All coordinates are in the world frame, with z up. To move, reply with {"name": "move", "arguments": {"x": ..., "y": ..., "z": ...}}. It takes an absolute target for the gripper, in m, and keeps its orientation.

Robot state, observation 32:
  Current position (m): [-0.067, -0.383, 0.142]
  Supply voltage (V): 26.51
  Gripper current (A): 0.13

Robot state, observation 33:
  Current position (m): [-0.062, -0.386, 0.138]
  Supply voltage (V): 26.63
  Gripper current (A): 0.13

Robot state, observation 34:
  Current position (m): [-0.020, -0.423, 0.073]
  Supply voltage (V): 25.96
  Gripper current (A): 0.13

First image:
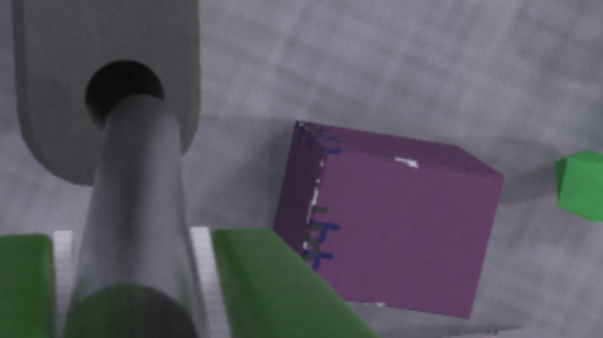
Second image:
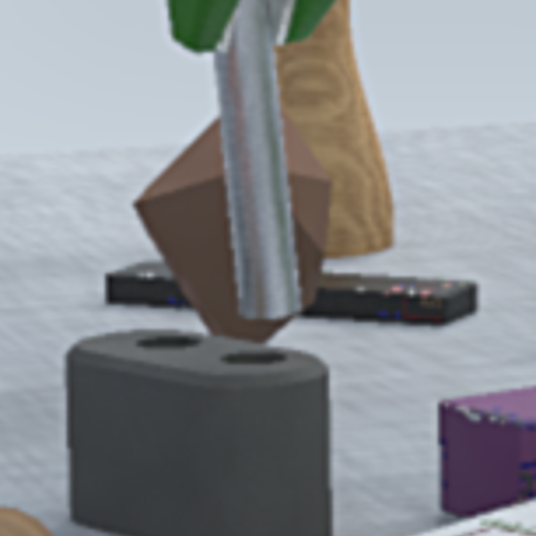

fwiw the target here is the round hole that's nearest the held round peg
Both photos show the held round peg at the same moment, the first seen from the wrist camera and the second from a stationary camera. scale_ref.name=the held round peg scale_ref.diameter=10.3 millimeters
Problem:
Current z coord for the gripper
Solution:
0.073
